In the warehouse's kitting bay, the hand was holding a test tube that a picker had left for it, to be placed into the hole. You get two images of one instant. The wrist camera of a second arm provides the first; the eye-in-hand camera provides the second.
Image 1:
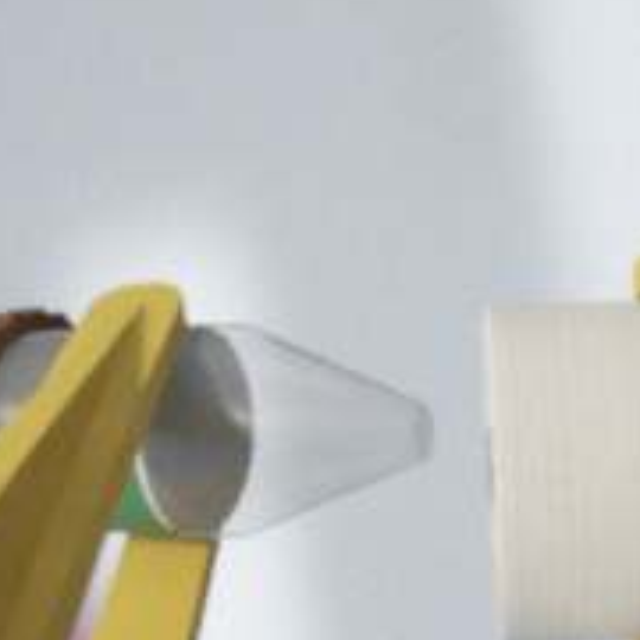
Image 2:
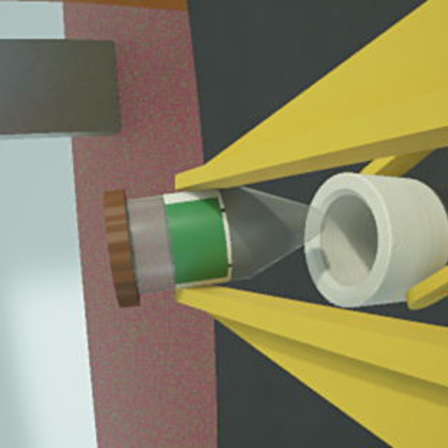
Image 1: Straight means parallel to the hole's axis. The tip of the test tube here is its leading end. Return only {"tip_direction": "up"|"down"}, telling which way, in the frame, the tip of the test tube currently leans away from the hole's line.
{"tip_direction": "down"}
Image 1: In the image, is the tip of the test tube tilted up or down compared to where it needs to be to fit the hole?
down
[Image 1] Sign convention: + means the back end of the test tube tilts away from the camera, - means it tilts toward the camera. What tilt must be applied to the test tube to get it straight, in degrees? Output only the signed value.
-20
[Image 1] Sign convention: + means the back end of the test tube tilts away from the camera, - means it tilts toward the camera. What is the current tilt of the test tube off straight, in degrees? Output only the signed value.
+20
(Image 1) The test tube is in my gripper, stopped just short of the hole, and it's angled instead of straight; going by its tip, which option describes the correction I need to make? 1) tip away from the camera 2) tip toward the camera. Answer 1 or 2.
1
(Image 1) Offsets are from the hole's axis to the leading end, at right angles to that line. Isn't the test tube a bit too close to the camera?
Yes
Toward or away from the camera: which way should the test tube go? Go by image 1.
Away from the camera
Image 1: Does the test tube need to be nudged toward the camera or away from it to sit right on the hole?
Away from it
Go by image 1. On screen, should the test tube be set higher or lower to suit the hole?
lower
